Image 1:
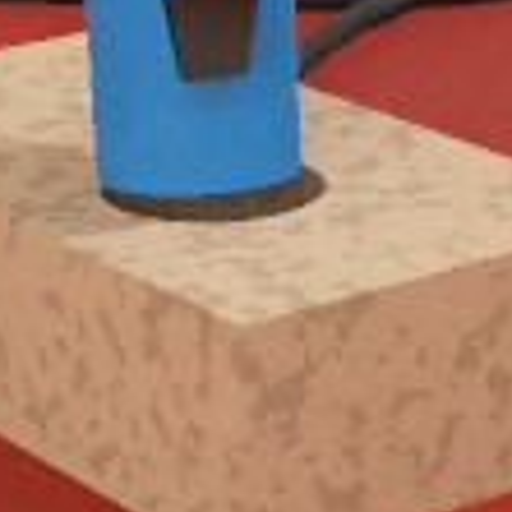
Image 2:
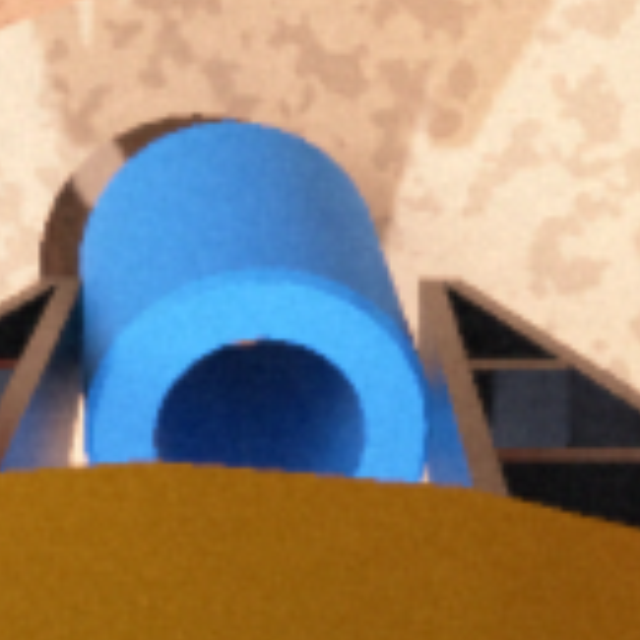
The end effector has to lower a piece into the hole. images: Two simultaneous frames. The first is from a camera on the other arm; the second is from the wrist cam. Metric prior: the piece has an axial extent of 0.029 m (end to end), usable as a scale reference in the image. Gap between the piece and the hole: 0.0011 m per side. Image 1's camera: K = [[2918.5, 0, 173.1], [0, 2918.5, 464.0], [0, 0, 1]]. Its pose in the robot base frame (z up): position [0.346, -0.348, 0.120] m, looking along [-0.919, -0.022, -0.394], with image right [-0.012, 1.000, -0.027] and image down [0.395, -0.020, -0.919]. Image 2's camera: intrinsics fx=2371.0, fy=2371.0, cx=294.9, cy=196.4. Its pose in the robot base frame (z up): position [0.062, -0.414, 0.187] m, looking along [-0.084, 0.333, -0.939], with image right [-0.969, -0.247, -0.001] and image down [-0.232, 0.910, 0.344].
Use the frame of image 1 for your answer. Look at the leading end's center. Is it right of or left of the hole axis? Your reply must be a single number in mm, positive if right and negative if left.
-1

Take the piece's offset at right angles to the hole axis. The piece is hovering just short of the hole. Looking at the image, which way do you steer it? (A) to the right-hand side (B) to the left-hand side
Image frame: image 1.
A

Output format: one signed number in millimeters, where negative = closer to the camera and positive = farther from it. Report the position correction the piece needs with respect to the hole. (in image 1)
-2

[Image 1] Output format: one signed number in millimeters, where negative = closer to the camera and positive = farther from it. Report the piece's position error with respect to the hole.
2

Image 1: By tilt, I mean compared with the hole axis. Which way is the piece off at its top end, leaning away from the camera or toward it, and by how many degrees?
Away from the camera, 5°
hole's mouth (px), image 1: x=212, y=186
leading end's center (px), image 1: x=199, y=171
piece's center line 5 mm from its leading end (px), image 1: x=196, y=124
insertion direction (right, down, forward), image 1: [0.03, 0.92, 0.39]
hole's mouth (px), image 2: x=201, y=269
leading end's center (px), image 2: x=230, y=262
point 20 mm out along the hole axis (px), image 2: x=190, y=382
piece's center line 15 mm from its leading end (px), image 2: x=244, y=343
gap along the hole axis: 1 mm
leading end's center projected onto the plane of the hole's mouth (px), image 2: x=230, y=257
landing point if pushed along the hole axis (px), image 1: x=199, y=181
